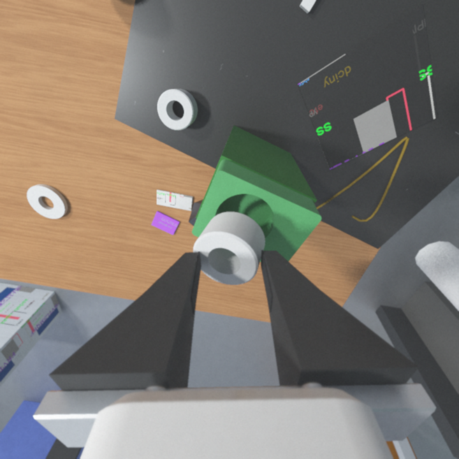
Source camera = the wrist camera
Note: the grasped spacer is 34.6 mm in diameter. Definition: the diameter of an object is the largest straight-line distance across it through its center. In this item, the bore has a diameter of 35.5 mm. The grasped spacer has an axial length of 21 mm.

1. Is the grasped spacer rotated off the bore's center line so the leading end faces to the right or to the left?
Right
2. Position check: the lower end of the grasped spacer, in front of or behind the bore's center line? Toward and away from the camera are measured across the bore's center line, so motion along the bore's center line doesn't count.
Behind
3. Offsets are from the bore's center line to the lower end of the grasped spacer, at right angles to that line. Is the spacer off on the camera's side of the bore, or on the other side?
the other side
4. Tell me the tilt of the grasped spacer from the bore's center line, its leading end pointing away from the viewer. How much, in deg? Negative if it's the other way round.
-2
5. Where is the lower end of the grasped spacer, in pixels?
(235, 238)
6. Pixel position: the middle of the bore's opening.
(244, 221)
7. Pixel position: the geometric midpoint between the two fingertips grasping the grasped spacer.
(230, 258)
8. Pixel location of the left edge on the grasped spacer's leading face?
(207, 232)
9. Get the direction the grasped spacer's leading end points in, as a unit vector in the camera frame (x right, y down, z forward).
[0.29, -0.54, 0.79]
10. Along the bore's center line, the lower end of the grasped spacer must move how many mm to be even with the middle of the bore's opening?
10.3 mm
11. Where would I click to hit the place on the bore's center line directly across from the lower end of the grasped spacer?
(243, 230)
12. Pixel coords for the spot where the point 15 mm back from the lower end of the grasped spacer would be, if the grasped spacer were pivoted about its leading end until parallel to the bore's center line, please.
(233, 254)
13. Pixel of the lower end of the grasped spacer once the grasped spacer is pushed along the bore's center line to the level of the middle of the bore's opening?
(236, 228)
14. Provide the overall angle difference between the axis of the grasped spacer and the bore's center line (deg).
12
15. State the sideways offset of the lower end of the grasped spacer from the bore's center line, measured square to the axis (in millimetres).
7.3
